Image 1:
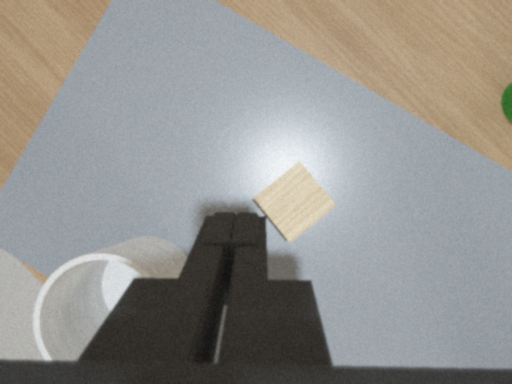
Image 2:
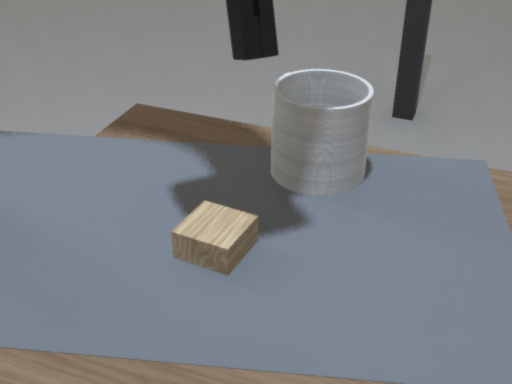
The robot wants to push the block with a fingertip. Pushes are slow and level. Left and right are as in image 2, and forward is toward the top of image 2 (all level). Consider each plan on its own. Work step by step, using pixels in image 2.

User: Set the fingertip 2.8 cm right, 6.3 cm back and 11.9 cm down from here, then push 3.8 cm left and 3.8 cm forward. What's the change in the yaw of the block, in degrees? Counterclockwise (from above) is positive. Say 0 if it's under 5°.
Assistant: Center of mass: (215, 236)
Path: (294, 260) to (239, 227)
Looking along the push, its line passes 1.3 cm right of the center of mass.
Pushing on the right turns it counterclockwise.
Answer: 21

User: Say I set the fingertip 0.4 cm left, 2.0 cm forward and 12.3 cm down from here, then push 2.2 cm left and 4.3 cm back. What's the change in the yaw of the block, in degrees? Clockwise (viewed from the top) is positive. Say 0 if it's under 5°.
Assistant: Center of mass: (215, 236)
Path: (248, 199) to (218, 231)
The line of the push goes through the center of mass.
That leaves almost no lever to turn it.
Answer: 0

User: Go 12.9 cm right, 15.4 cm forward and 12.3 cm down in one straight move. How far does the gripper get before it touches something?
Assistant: Path of the gripper's tip: (255, 57) to (391, 124)
Height above the table: 13.7 cm to 1.4 cm
After 14.0 cm, a finger hits the mug at (367, 100).
Answer: About 14.0 cm
